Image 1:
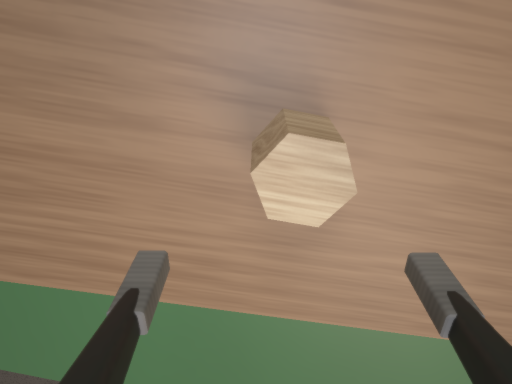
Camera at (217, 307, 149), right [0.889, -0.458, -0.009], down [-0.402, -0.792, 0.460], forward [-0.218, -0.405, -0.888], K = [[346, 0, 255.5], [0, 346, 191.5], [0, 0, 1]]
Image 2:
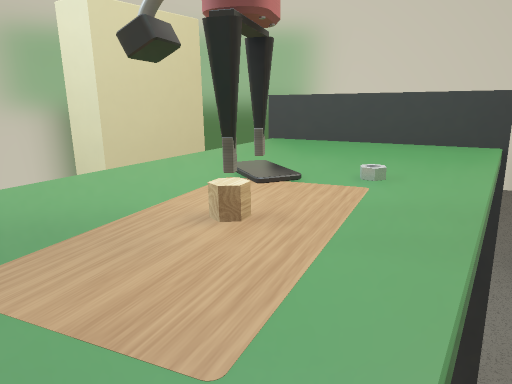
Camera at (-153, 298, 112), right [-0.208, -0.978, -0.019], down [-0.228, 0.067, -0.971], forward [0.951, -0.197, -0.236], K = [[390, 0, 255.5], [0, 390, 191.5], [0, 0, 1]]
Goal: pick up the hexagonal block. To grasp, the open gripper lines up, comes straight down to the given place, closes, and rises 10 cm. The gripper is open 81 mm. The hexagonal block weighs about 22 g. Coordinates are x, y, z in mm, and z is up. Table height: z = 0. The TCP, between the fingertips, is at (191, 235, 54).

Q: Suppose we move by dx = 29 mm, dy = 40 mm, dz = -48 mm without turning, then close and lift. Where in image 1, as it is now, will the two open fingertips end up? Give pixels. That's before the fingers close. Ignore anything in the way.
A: (202, 88) and (403, 89)

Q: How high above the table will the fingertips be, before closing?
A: 6 mm

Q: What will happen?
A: The fingers miss it, and close on air.
